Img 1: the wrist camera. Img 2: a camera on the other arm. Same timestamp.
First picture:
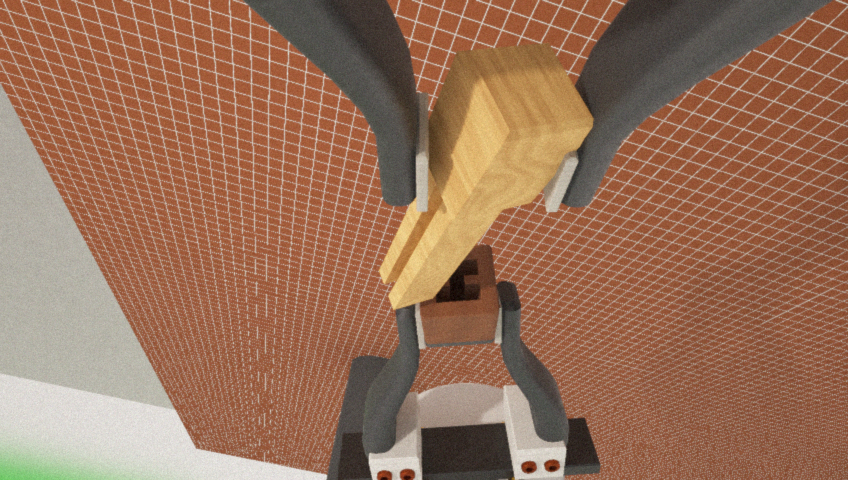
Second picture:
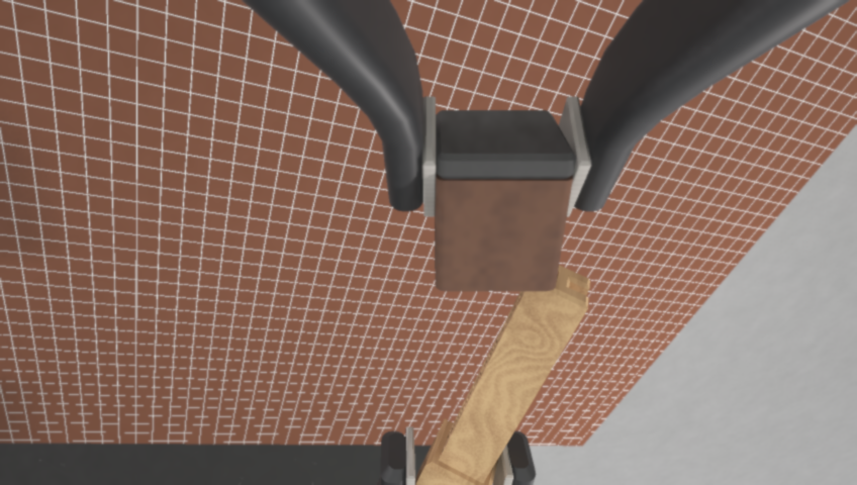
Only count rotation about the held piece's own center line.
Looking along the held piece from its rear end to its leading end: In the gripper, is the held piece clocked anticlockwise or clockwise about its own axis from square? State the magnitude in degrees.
anticlockwise, 22°
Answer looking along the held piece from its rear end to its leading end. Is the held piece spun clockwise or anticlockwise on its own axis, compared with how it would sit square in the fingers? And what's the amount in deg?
anticlockwise, 22°
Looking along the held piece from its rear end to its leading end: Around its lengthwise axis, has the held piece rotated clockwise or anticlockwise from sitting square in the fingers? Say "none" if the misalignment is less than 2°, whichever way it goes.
anticlockwise
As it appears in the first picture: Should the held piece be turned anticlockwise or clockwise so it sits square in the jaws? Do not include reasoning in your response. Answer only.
clockwise
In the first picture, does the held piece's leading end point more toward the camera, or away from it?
away
